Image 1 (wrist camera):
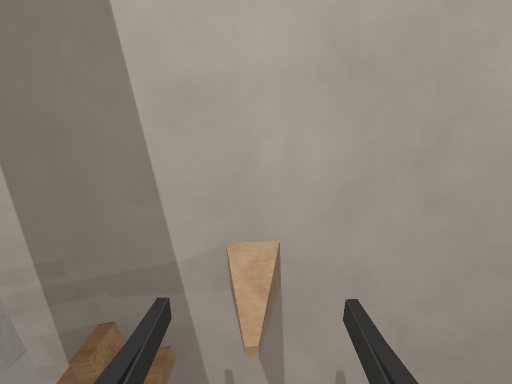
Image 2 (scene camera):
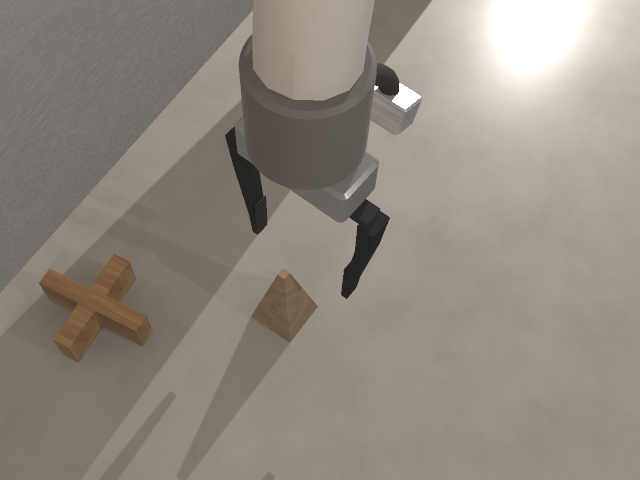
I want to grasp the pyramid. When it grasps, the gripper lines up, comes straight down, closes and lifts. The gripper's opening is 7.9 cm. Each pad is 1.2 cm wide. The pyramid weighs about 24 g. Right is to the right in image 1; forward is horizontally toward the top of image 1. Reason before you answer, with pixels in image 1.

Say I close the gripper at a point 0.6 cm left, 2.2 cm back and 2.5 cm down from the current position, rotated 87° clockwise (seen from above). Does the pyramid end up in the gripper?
Open fingertips: (242, 246) and (250, 357)
Their height above the table: 3.9 cm
Way in: clear.
The fingers overlap it by 2.9 cm from their tips.
Width at the pads: 1.9 cm
Once gripped, the pads press on it about 15° from head-on.
Weight: about 24 g
Center of mass: (253, 283), 0.4 cm horizontally from the middle of where it's gripped
The pads can hold that.
Answer: Yes.
